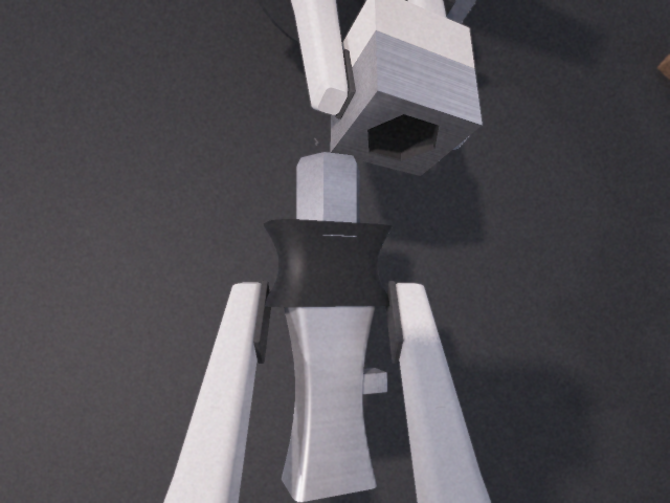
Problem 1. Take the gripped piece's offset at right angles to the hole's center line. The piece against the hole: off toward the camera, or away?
toward the camera
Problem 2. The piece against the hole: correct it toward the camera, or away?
away
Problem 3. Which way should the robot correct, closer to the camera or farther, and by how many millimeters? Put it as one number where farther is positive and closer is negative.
+2 mm
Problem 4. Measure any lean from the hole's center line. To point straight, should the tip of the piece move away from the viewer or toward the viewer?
away
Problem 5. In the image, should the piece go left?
No
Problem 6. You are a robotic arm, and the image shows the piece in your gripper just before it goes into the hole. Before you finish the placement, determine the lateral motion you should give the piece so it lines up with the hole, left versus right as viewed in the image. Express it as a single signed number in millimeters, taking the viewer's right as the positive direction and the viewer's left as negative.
+18 mm
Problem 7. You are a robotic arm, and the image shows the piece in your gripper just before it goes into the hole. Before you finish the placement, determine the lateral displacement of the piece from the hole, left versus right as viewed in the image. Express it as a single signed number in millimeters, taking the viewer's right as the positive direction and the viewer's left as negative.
-18 mm
